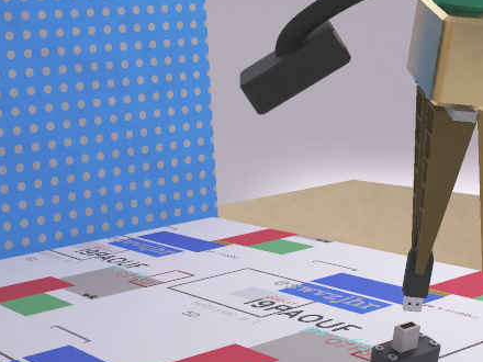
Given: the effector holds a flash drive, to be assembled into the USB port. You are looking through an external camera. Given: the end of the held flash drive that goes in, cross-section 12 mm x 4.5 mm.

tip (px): (411, 310)
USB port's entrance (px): (407, 325)
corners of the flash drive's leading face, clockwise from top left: (402, 307), (419, 309), (421, 312), (403, 310)
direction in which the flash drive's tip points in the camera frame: [-0.08, 0.95, 0.31]
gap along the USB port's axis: 12 mm
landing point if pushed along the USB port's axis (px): (408, 325)
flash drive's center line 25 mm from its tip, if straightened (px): (417, 276)
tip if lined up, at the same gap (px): (410, 310)

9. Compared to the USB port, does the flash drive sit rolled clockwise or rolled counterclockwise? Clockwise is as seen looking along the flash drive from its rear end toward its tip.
clockwise

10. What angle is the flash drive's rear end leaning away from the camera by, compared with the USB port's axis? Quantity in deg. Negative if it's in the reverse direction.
0.0
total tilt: 0.0 degrees
